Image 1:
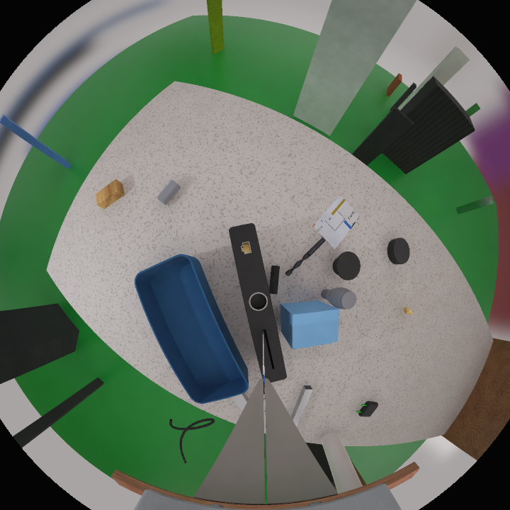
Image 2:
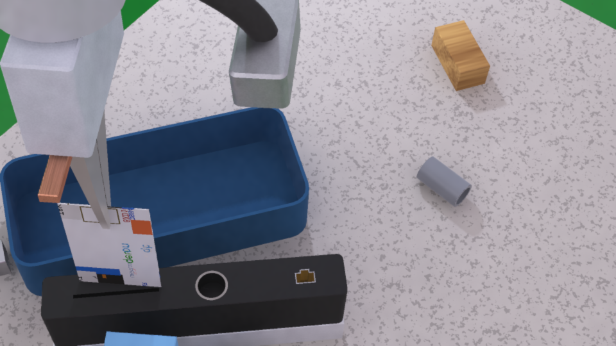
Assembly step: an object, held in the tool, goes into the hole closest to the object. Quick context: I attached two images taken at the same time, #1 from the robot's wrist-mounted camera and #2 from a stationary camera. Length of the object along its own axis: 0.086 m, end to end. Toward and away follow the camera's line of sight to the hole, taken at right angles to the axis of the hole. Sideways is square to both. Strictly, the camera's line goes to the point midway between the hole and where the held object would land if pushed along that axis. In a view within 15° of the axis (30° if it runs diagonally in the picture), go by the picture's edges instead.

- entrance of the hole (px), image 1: [269, 350]
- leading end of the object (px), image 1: [263, 349]
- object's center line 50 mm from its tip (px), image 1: [263, 370]
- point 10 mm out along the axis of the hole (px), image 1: [270, 353]
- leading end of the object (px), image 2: [120, 283]
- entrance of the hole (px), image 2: [116, 293]
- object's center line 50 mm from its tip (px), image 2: [110, 240]
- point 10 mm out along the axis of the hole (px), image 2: [114, 286]
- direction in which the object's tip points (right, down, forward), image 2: [-0.03, 0.62, 0.78]
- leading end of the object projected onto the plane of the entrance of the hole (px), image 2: [120, 283]
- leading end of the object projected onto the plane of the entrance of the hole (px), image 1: [263, 349]
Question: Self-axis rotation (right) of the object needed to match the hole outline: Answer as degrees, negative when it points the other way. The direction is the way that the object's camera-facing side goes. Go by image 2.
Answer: 10
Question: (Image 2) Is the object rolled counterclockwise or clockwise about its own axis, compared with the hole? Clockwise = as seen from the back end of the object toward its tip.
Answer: clockwise
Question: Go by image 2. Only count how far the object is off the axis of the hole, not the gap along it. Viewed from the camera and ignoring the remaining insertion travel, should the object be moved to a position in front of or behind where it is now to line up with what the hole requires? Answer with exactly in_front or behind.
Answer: in_front
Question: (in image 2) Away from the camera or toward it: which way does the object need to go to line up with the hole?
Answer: toward
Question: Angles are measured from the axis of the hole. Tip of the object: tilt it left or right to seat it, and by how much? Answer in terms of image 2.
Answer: Right by 2°
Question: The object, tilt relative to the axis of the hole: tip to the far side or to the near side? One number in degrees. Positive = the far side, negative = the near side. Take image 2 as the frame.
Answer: -5
